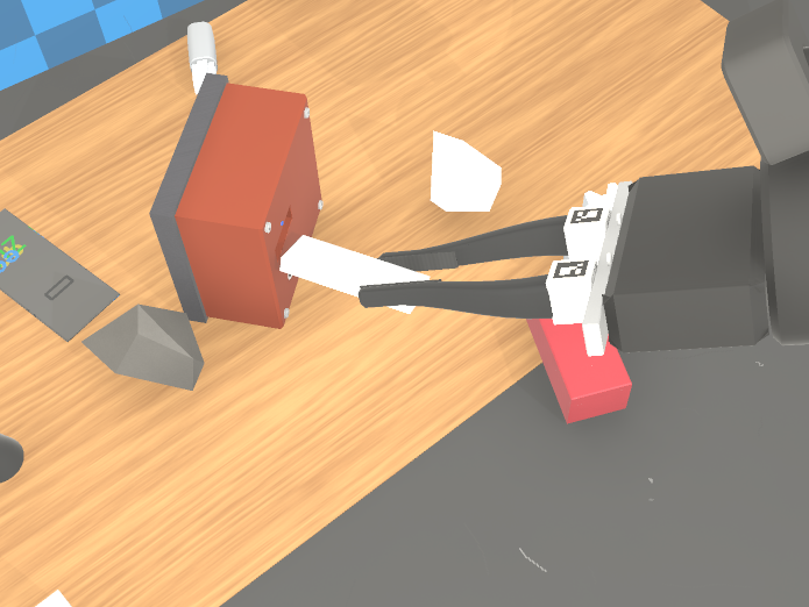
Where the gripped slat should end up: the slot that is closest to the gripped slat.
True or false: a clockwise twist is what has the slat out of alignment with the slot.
True

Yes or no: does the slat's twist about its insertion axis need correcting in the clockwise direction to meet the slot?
No

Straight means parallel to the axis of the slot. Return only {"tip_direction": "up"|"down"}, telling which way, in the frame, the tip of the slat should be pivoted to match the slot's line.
{"tip_direction": "down"}

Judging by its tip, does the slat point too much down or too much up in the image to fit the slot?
up

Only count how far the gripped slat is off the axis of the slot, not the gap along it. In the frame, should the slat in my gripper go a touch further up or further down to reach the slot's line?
up

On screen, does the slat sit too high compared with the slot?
No

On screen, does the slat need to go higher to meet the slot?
Yes

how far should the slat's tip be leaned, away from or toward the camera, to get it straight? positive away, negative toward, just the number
-5°
